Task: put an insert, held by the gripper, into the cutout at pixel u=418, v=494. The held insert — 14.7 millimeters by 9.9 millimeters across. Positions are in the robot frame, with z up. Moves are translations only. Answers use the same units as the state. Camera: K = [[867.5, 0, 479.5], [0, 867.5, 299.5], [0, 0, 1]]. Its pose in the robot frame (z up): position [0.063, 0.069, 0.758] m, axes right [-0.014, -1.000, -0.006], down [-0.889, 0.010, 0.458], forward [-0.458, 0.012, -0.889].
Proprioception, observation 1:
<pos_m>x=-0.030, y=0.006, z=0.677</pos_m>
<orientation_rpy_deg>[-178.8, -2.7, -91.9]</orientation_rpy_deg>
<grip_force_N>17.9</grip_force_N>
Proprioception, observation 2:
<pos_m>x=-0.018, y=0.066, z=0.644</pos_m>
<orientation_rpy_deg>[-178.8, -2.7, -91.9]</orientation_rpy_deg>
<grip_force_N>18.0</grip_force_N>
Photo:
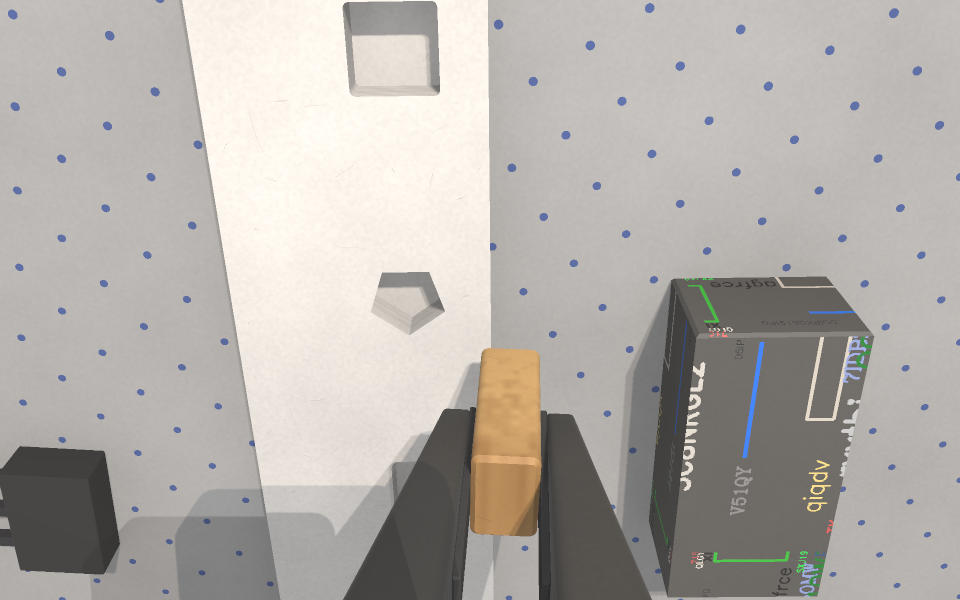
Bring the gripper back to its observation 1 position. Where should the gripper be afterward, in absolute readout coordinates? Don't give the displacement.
x=-0.030, y=0.006, z=0.677
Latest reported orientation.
[-178.8, -2.7, -91.9]
